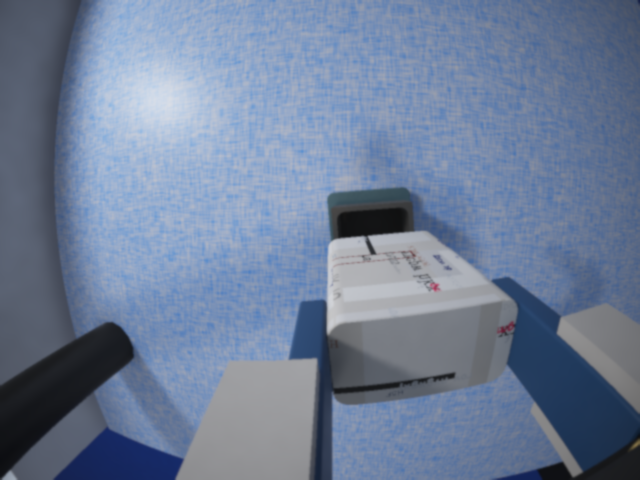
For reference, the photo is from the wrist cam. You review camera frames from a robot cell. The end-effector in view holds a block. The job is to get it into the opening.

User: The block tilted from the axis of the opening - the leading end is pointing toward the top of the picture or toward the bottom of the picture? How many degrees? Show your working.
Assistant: Leading end at (382, 263)
50 mm back along its center line: (403, 305)
If it were straight, that would be at (393, 293)
The difference has a component of 12.1 px toward the bottom of the picture
At about 2.46 px/mm, that's 12.1 / 2.46 = 4.9 mm
Its back end leans asin(4.9 / 50) = 6° that way, so its leading end points toward the top of the picture
So: up, 6 deg
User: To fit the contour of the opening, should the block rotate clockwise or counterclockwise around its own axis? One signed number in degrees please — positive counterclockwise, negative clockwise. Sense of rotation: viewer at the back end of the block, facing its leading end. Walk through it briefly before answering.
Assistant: Across its leading end, its midline runs from (330, 268) to (432, 257)
Matched to the opening, that would run from (330, 268) to (432, 257)
So it's rolled about 0°
So: 0
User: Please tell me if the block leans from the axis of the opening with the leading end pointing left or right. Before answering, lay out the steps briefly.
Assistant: Leading end at (382, 263)
50 mm back along its center line: (403, 305)
If it were straight, that would be at (393, 293)
The difference has a component of 11.9 px right
At about 2.58 px/mm, that's 11.9 / 2.58 = 4.6 mm
Its back end leans asin(4.6 / 50) = 5° that way, so its leading end points left
So: left
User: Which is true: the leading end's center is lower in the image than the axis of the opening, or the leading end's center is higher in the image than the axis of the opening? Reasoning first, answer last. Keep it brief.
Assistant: Leading end at (382, 263), opening at (373, 230)
Gap along the axis ≈ 89.7 mm
Pushed straight in, it lands at (374, 237)
Its miss has a component of 7.5 px toward the bottom of the picture
Scale that way ≈ 1.2 px/mm
Offset = 7.5 / 1.2 = 6.2 mm
So: lower
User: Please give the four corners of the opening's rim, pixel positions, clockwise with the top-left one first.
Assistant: (336, 212), (408, 206), (410, 248), (339, 253)
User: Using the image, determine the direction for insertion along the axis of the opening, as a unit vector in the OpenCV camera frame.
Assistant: [0.12, -0.16, 0.98]
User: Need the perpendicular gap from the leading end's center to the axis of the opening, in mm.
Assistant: 6.3 mm
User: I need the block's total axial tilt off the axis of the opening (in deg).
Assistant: 8 deg
